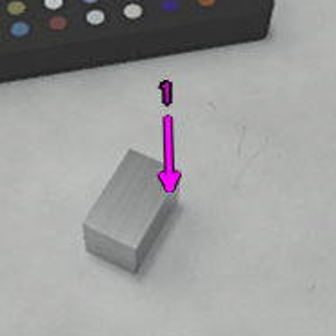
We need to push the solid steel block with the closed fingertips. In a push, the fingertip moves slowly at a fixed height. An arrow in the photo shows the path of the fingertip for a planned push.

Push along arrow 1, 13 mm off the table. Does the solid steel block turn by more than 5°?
Yes.
